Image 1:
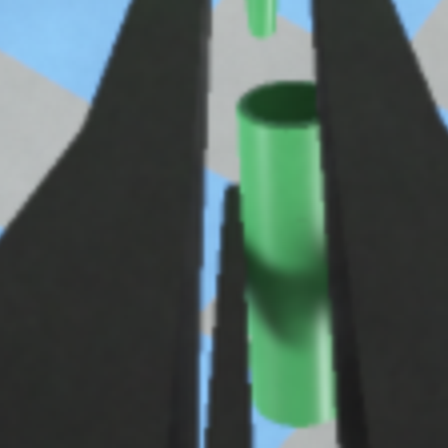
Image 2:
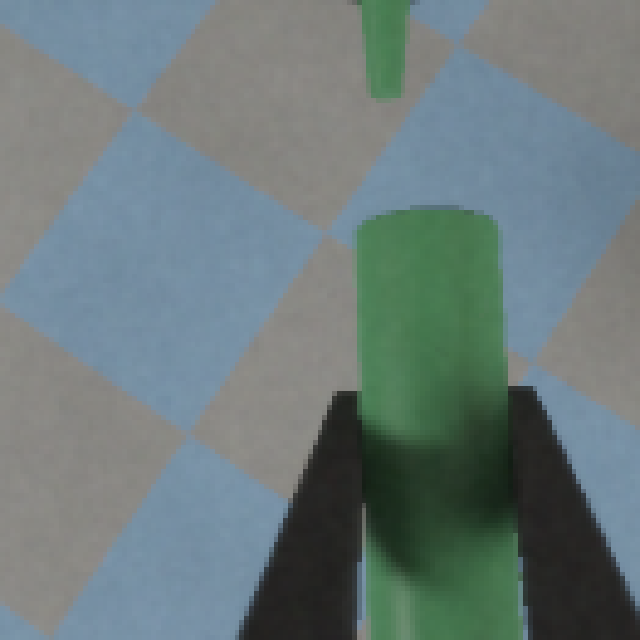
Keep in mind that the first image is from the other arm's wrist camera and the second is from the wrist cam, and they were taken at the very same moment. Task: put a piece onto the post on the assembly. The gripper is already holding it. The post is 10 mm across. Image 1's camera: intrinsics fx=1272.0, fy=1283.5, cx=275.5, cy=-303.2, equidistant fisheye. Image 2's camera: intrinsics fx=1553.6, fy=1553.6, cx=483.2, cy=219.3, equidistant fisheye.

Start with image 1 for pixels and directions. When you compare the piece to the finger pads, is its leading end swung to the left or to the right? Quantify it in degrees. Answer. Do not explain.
left, 1°
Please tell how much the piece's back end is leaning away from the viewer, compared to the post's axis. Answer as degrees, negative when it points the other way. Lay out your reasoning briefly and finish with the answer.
Leading end at (290, 102)
30 mm back along its center line: (297, 298)
If it were straight, that would be at (291, 288)
The difference has a component of 11.3 px toward the viewer
At about 4.7 px/mm, that's 11.3 / 4.7 = 2.4 mm
Its back end leans asin(2.4 / 30) = 5° that way, so its leading end points away from the viewer
So: -5
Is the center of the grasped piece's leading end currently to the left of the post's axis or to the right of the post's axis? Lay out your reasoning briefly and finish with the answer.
Leading end at (290, 102), post at (262, 32)
Gap along the axis ≈ 11.9 mm
Pushed straight on, it lands at (289, 18)
Its miss has a component of 27.6 px to the right
Scale that way ≈ 8.45 px/mm
Offset = 27.6 / 8.45 = 3.3 mm
So: right
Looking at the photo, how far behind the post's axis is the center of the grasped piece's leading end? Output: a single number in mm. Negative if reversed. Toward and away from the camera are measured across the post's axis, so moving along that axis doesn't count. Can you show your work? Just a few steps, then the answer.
Image 1: leading end at (290, 102), post at (262, 32)
Image 2: leading end at (426, 228), post at (386, 94)
Let g be the gap along the axis, d the offset away from image 1's camera, and s the offset to the right in image 1
s ≈ 3.3 mm
In image 1 it looks 8.8 mm out along the axis: 0.88 g - 0.48 d + 0.01 s = 8.8
In image 2 it looks 12.3 mm out along the axis: 0.96 g + 0.29 d - 0.02 s = 12.3
Solving: g = 11.8 mm, d = 3.4 mm
So: 3.4
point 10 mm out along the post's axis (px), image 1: (263, 104)
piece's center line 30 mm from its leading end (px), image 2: (441, 556)
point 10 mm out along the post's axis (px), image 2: (387, 201)
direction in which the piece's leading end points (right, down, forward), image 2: [-0.05, -0.96, 0.29]
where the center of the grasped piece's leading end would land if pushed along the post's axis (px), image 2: (423, 104)
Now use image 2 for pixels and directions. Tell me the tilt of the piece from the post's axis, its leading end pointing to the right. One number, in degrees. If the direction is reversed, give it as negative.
-1
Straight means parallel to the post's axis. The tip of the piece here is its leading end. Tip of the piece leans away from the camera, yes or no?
Yes
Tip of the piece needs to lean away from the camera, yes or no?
No
